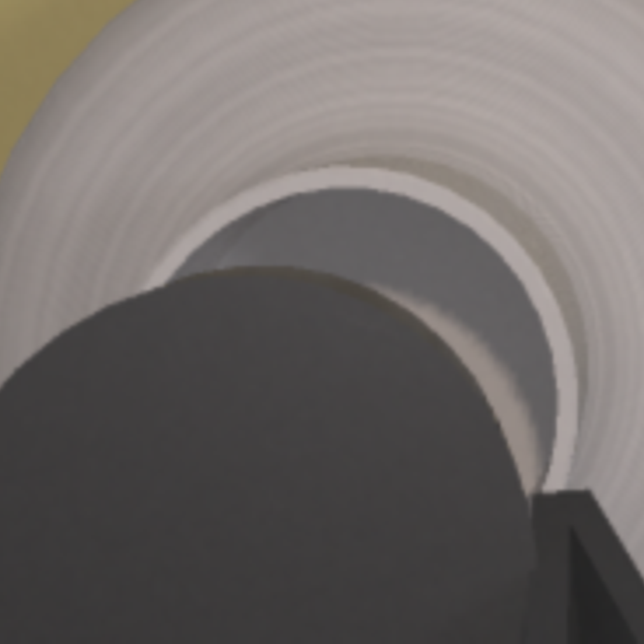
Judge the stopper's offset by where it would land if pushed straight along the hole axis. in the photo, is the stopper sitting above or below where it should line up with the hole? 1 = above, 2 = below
2
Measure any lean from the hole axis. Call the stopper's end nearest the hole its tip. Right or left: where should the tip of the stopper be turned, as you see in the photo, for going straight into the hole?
right
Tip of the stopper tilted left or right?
Left
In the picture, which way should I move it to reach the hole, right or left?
right
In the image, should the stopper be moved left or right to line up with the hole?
Right
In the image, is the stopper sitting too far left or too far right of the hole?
Left
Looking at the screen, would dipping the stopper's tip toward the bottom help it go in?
Yes
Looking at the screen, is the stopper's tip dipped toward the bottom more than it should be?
No
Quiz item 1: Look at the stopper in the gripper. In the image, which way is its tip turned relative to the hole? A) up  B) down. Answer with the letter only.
A
